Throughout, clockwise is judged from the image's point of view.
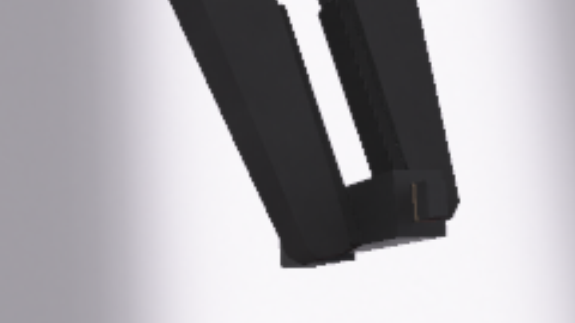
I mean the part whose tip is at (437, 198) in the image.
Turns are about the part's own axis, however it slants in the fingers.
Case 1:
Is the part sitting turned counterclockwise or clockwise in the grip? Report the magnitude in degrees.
clockwise, 13 deg

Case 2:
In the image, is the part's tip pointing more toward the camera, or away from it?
toward
